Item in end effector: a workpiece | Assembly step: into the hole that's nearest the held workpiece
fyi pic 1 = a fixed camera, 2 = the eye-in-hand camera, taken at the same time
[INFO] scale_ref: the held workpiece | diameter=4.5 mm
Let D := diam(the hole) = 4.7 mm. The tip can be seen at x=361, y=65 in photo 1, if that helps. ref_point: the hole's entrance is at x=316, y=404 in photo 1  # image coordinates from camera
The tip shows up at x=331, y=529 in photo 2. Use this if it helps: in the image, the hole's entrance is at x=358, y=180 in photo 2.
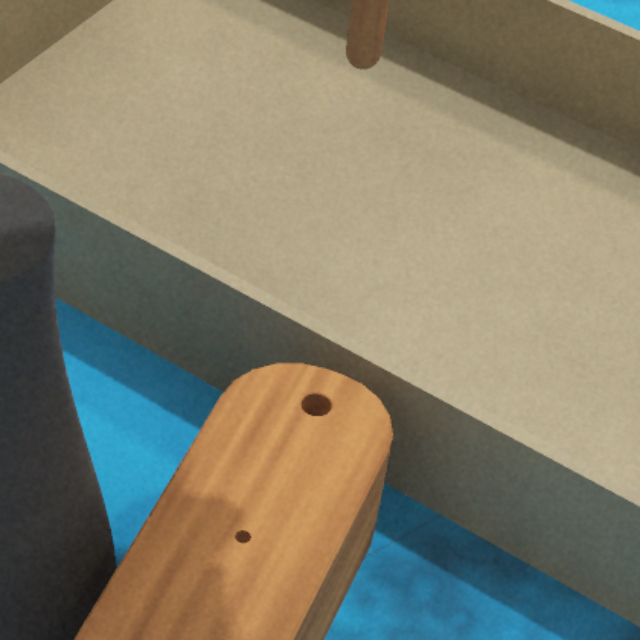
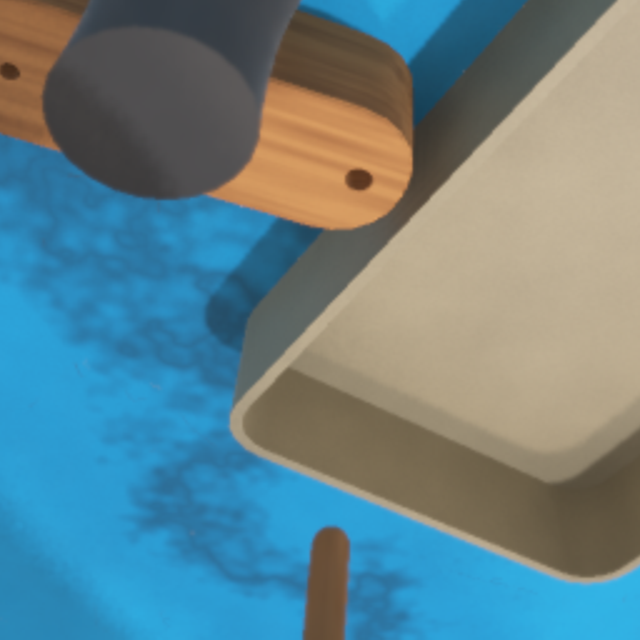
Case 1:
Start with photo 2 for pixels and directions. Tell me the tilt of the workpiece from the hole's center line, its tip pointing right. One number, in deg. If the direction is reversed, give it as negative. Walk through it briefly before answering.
Tip at x=331, y=529
10 mm back along its center line: x=325, y=617
If it were straight, that would be at x=325, y=617
The difference has a component of 0.0 px right
At about 9.32 px/mm, that's 0.0 / 9.32 = 0.0 mm
Its tail end leans asin(0.0 / 10) = 0° that way
Final answer: 0

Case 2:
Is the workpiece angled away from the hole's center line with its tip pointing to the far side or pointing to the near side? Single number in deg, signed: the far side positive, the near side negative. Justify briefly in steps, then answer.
If it were straight, the workpiece would be seen about 59° from end-on
It's seen about 59° from end-on
Its tail end leans 59 - 59 = 0°
Final answer: 0
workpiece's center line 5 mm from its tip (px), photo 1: x=366, y=31
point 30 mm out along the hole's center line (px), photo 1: x=336, y=256
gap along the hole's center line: 61.8 mm
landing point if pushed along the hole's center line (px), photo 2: x=358, y=180
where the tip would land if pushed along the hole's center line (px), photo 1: x=316, y=404
